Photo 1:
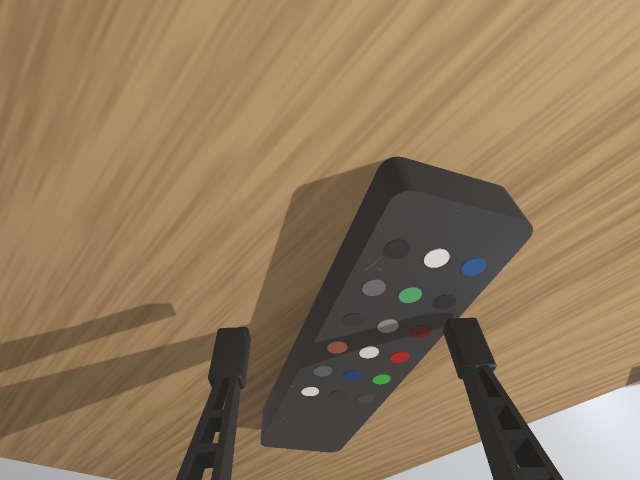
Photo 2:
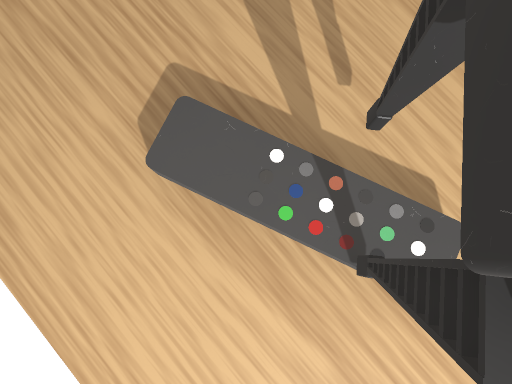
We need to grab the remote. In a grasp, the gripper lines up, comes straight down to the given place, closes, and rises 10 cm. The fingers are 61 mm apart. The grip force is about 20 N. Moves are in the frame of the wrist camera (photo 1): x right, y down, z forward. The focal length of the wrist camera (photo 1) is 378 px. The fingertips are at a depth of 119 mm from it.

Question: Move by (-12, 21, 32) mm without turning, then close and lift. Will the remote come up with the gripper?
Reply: No.

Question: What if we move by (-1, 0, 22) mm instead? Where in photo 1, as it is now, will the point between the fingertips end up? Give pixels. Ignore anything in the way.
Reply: (340, 314)

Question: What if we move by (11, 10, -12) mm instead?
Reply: (389, 376)

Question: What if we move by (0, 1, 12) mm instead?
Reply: (344, 323)

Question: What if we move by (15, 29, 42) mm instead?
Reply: (374, 374)

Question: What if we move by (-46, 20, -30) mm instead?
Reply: (159, 443)

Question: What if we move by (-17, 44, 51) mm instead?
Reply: (301, 399)
